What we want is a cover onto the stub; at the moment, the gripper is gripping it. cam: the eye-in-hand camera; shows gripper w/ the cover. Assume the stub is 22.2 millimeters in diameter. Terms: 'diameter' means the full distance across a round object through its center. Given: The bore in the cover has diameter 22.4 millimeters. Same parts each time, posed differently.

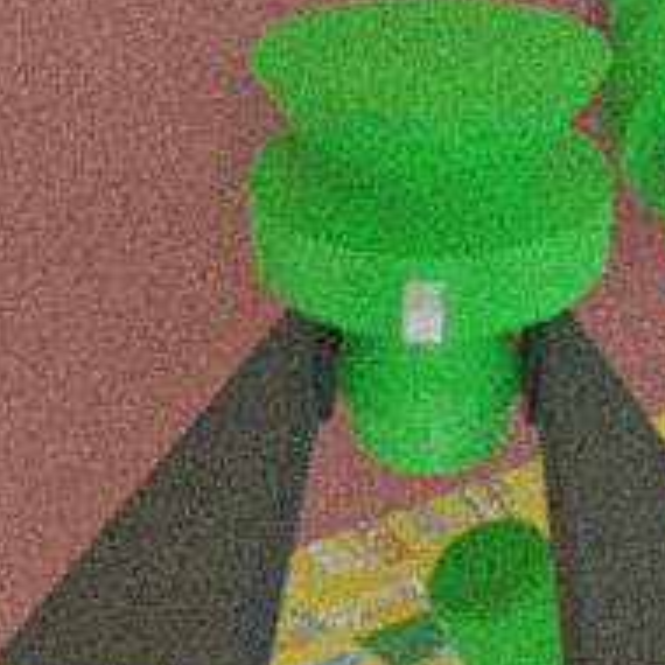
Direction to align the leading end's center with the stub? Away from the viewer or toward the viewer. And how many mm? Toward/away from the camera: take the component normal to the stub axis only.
Toward, 5.8 mm
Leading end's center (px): (430, 418)

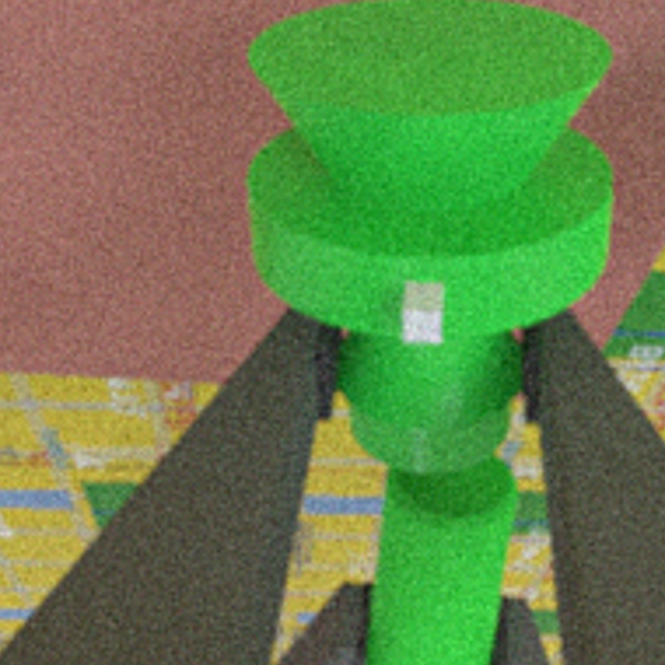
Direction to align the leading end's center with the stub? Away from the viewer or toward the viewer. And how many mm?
Toward, 0.4 mm
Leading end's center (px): (430, 418)

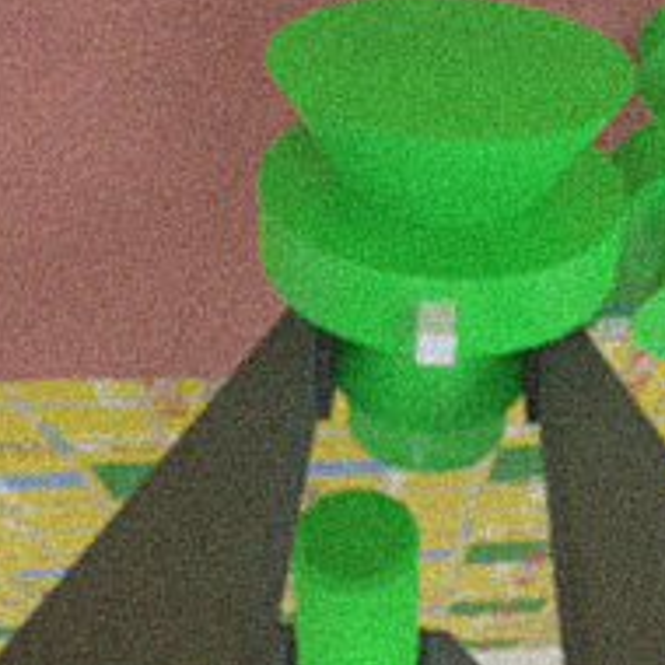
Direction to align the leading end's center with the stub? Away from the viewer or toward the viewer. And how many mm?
Toward, 3.8 mm
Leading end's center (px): (426, 415)

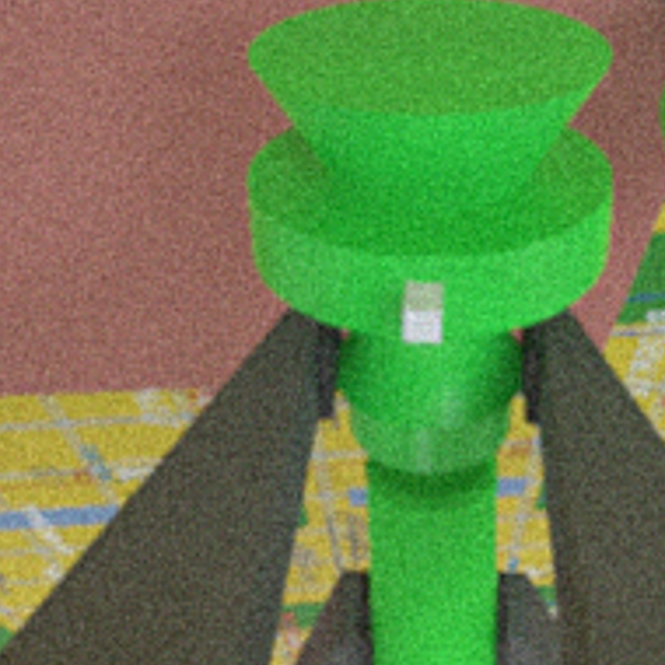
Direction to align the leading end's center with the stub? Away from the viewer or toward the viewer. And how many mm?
Away, 0.1 mm
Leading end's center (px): (430, 418)

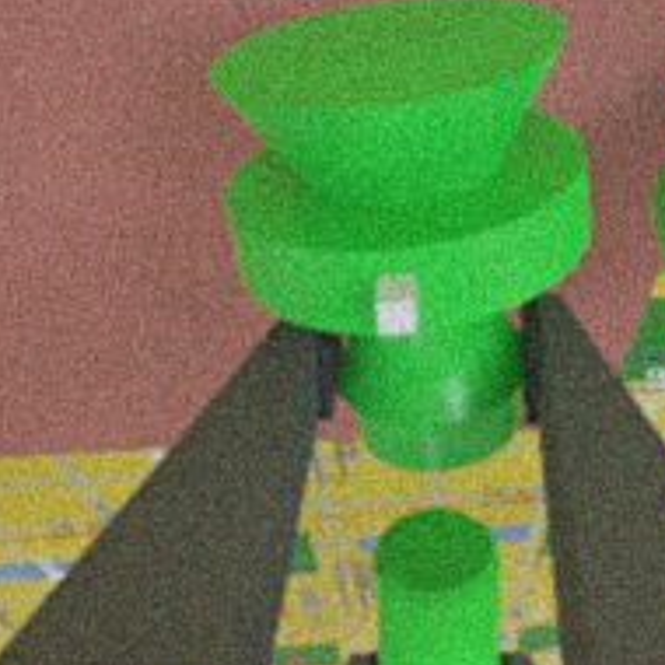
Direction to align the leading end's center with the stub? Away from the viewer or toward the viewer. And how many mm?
Away, 1.3 mm
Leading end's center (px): (440, 418)

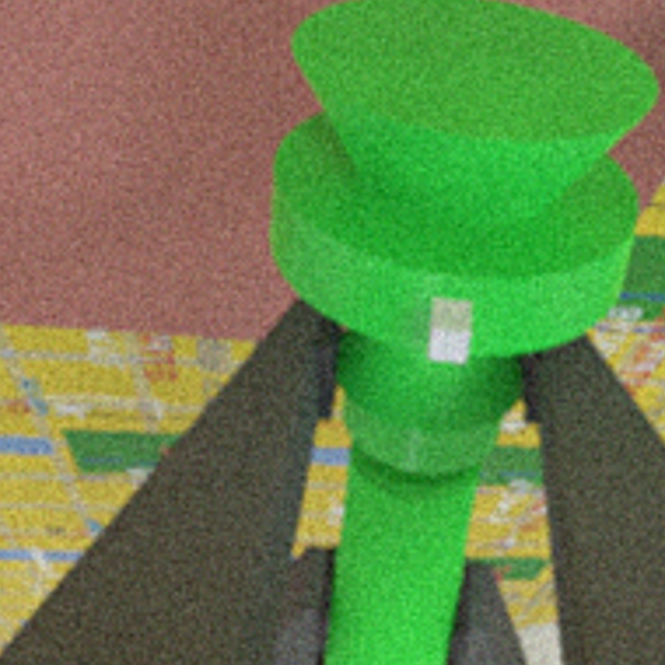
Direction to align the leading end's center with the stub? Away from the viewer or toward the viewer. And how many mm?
Toward, 0.1 mm
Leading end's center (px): (421, 415)

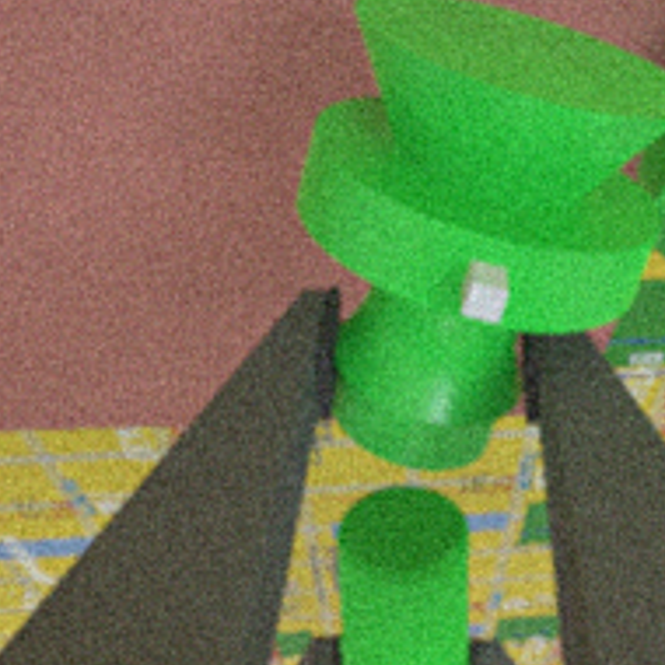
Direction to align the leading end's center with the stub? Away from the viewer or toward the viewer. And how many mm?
Toward, 3.3 mm
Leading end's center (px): (410, 418)
